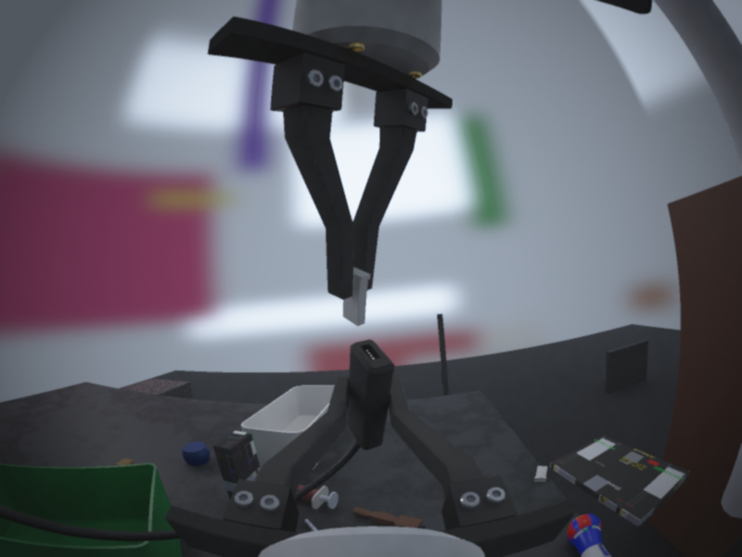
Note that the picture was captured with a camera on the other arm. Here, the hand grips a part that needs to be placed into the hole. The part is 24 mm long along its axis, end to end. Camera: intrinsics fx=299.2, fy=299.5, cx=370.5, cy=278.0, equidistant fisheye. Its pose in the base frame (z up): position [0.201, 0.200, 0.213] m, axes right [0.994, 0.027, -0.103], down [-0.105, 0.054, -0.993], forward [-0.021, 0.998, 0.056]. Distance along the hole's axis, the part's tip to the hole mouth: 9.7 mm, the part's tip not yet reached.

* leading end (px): (353, 320)
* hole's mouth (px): (370, 351)
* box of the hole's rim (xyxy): [359, 343, 381, 360]
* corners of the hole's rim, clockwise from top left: (359, 345), (369, 343), (381, 357), (371, 360)
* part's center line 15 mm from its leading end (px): (354, 289)
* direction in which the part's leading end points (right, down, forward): [-0.07, 0.93, 0.36]
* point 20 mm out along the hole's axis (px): (373, 311)
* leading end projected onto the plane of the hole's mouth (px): (352, 338)
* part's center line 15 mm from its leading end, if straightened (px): (355, 290)

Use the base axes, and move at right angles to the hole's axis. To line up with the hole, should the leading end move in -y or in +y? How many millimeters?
8.5 mm -y

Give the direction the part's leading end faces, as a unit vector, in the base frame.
[-0.17, 0.41, -0.90]

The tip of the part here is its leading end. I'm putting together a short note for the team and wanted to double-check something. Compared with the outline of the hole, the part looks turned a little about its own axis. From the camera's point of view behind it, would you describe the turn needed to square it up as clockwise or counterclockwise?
Clockwise

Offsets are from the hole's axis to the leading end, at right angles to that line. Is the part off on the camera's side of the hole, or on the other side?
the other side

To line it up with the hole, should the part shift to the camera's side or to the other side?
the camera's side

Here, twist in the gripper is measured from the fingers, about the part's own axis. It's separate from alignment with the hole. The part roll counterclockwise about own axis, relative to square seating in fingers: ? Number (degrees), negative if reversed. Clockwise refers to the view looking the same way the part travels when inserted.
-6

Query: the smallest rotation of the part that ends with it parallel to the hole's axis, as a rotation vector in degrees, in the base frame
[1, 0, 0]

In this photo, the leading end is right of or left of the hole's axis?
left

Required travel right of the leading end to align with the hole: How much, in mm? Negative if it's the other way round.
+8.3
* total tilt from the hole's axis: 1°
